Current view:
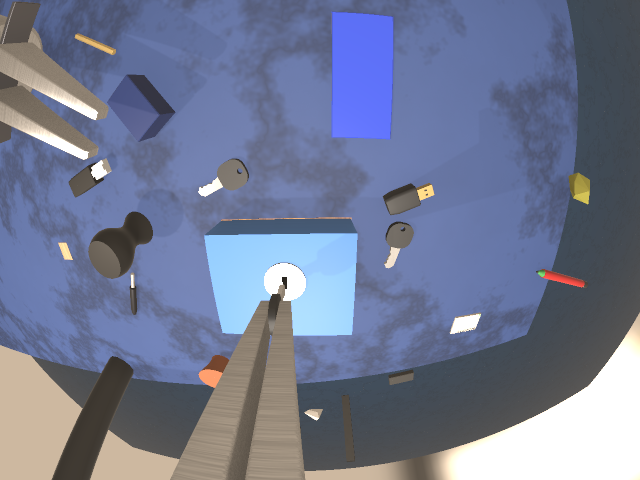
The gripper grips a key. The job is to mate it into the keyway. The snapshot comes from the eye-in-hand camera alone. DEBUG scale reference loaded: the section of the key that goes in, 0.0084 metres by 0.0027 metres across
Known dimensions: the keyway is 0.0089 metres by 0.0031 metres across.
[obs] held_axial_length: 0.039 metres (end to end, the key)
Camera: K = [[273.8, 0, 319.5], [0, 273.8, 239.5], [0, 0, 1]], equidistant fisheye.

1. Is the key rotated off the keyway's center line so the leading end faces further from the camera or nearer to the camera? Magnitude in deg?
further, 1 degree
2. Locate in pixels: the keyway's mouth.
(284, 282)
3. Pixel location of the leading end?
(282, 288)
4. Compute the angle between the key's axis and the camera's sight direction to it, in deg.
29 degrees
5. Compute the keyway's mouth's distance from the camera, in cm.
17.4 cm
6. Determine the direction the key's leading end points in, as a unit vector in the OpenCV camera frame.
[0.01, -0.30, 0.95]
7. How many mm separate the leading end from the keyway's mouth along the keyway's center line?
6.1 mm
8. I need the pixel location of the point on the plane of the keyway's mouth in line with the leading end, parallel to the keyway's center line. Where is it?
(283, 283)
